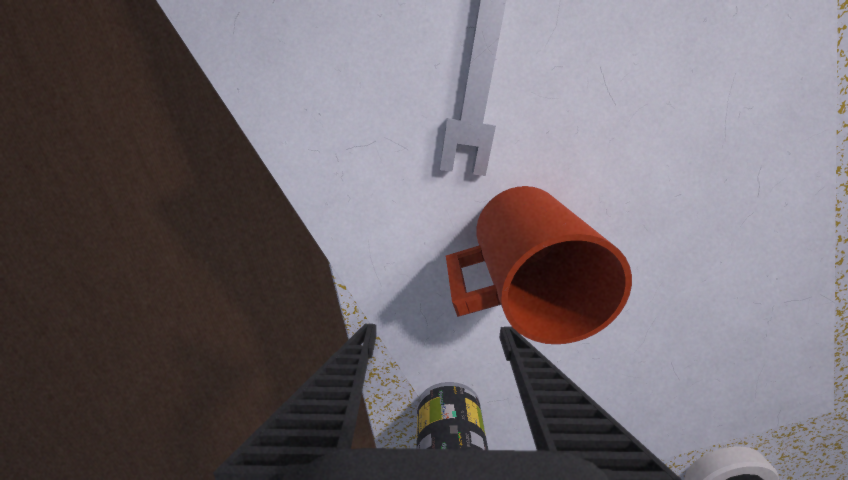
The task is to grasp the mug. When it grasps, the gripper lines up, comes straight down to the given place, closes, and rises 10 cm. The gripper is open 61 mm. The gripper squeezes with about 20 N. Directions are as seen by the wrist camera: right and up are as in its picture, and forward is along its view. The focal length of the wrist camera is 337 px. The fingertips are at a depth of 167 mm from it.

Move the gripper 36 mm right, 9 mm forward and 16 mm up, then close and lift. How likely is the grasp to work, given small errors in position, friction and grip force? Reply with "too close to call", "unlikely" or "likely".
unlikely

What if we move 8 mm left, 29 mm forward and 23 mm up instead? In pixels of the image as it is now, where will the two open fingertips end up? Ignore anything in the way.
(370, 275) and (475, 277)

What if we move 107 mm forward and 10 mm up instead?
(395, 281) and (470, 283)

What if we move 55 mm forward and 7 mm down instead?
(388, 317) and (480, 319)

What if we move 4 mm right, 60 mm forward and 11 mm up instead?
(394, 288) and (485, 290)

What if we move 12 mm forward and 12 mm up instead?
(379, 301) and (494, 303)

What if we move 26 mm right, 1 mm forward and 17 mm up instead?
(429, 293) and (552, 296)

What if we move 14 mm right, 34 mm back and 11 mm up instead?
(399, 323) and (553, 326)

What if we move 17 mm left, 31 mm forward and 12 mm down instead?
(354, 335) and (458, 337)
